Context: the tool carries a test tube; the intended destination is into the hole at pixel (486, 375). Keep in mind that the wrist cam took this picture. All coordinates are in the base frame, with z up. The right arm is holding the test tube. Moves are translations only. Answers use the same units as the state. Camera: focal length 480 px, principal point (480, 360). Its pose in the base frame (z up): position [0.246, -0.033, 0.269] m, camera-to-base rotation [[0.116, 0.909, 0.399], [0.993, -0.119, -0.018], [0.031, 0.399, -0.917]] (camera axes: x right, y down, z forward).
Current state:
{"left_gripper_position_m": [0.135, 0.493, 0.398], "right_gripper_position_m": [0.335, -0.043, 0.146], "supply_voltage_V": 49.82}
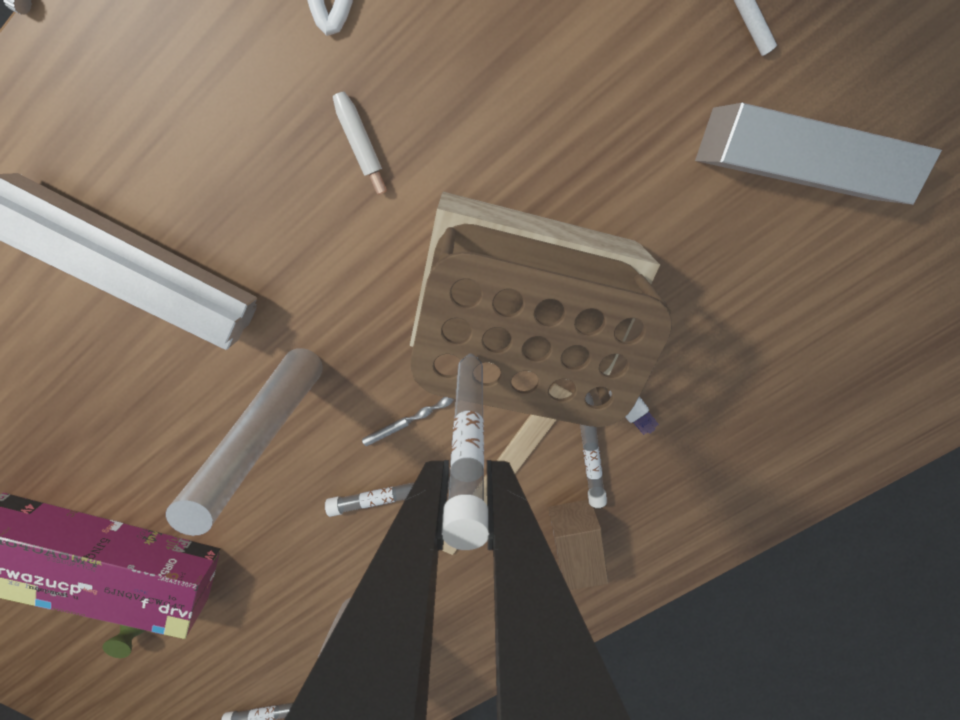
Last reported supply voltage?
49.82 V

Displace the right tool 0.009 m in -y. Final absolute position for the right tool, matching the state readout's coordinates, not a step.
[0.335, -0.052, 0.146]

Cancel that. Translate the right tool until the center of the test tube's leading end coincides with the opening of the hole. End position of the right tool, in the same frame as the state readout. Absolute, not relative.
[0.347, -0.037, 0.142]
